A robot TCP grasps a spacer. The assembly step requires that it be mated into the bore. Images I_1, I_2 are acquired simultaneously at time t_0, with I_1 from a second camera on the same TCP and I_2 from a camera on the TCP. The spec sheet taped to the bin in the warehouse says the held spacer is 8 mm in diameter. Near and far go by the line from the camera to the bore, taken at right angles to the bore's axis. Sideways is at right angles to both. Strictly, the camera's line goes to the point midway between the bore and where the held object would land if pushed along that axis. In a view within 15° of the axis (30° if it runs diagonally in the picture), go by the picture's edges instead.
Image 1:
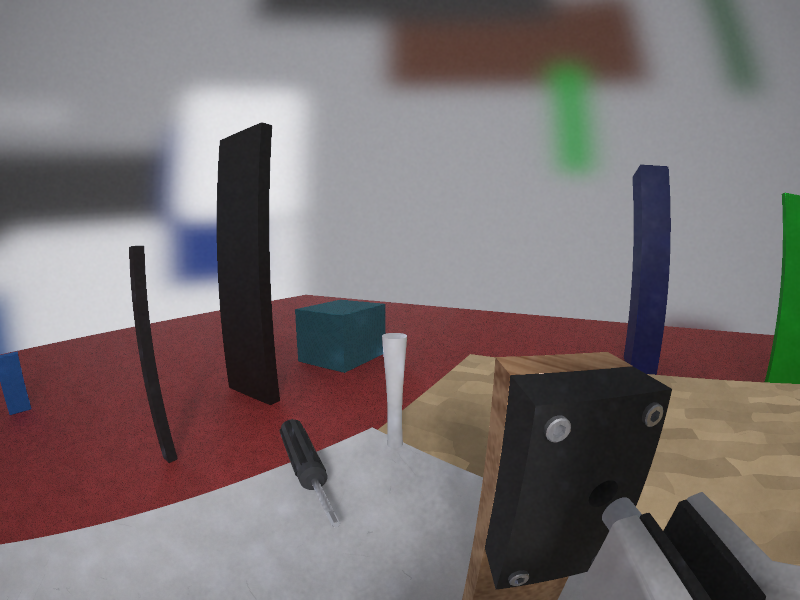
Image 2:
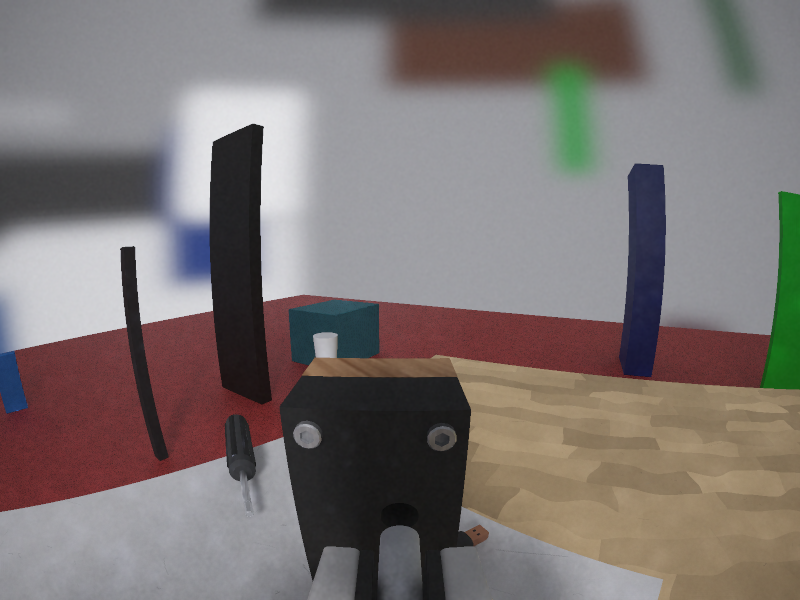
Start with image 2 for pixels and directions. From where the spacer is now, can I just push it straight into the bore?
Yes. It's lined up and straight, so guide it straight in.
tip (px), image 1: [616, 510]
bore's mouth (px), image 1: [603, 494]
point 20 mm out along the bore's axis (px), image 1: [642, 546]
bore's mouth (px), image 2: [399, 516]
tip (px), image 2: [399, 538]
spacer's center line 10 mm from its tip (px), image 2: [399, 574]
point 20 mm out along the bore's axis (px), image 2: [399, 586]
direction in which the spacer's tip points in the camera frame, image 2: [0.00, -0.15, 0.99]
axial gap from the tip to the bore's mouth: 7 mm
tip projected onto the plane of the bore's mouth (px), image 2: [399, 516]
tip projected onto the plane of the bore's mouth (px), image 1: [603, 493]
